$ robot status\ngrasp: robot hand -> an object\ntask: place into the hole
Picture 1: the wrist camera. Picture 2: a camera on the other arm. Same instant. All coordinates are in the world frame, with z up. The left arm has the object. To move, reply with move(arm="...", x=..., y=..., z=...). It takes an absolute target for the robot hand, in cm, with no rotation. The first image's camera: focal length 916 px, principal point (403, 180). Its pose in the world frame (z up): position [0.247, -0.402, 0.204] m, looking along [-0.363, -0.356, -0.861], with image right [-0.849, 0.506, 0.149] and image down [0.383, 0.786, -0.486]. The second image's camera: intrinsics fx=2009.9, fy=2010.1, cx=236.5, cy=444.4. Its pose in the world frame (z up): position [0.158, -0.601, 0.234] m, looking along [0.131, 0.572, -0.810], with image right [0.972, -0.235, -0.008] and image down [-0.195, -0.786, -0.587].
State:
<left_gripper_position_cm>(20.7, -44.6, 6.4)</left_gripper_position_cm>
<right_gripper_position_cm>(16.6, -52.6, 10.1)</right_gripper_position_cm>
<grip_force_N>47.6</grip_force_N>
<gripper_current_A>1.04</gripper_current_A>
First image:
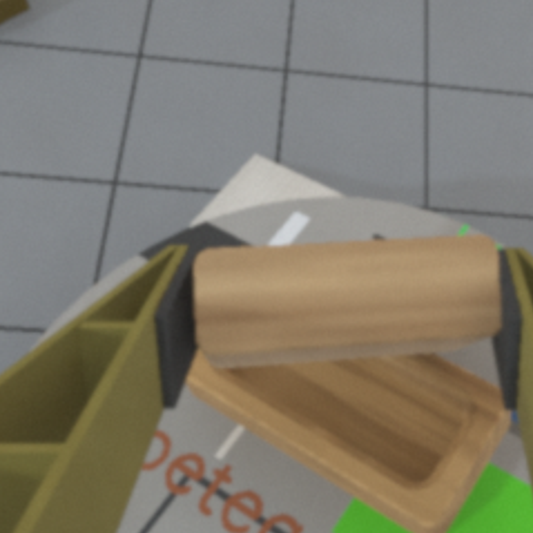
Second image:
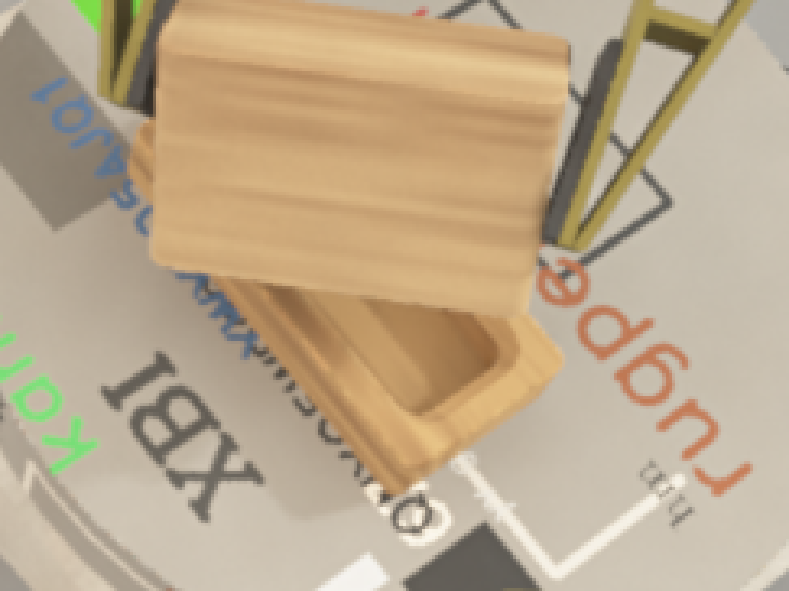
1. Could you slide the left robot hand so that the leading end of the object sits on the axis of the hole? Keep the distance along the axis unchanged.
move(arm="left", x=21.2, y=-44.0, z=6.5)
